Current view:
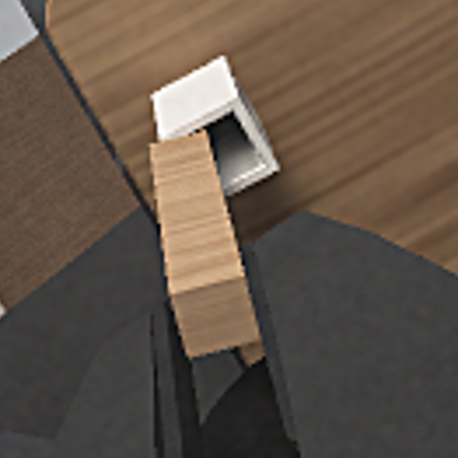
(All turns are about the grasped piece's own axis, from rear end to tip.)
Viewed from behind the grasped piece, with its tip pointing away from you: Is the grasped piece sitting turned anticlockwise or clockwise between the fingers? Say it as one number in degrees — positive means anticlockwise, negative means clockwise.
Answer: -22

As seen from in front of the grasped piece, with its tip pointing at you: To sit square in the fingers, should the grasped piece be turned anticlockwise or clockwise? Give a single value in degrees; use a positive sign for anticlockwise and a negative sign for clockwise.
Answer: -22

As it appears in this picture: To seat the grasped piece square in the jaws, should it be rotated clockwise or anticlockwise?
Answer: anticlockwise

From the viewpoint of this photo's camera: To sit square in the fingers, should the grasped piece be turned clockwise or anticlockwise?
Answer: anticlockwise
